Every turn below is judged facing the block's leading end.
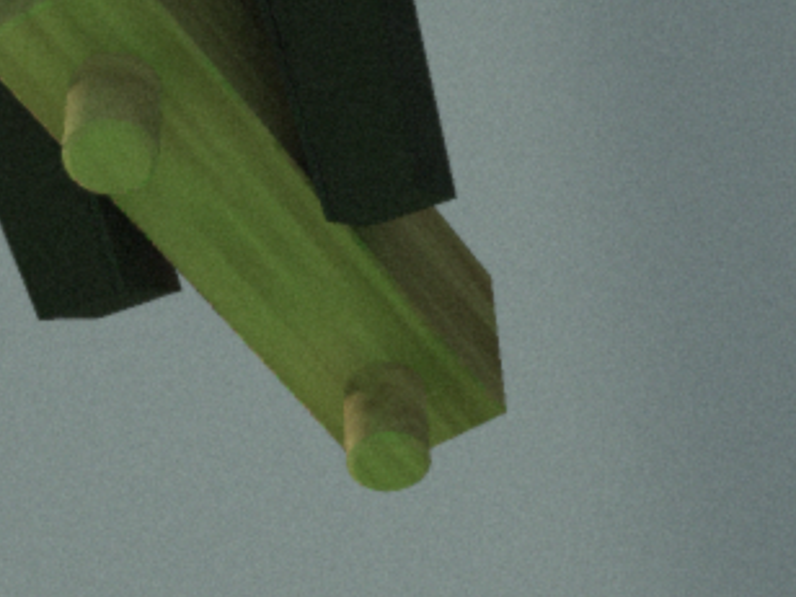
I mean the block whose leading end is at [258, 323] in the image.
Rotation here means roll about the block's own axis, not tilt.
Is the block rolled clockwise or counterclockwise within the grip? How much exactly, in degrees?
10° counterclockwise
